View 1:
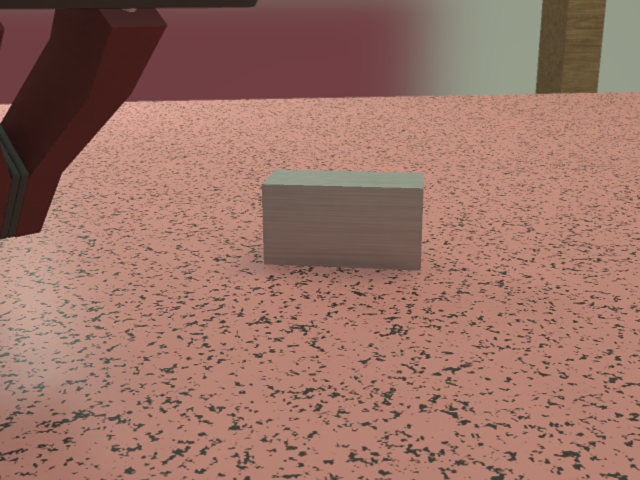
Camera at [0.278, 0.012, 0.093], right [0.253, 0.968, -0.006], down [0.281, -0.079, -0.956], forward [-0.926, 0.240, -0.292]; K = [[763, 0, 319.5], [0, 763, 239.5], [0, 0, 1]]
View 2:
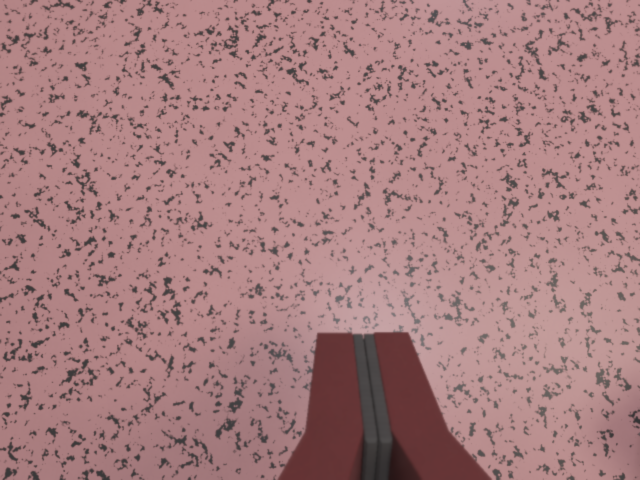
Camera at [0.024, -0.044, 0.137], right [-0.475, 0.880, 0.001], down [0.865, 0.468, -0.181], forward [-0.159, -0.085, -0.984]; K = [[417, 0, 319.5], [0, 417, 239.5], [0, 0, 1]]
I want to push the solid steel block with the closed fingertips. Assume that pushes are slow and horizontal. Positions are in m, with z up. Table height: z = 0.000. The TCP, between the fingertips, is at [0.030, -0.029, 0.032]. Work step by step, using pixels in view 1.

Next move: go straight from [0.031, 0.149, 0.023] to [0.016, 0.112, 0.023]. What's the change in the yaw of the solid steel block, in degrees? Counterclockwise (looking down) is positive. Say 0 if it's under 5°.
Center of mass: [345, 217]
Path: [513, 204] to [403, 200]
The line of the push goes through the center of mass.
That leaves almost no lever to turn it.
Answer: 0
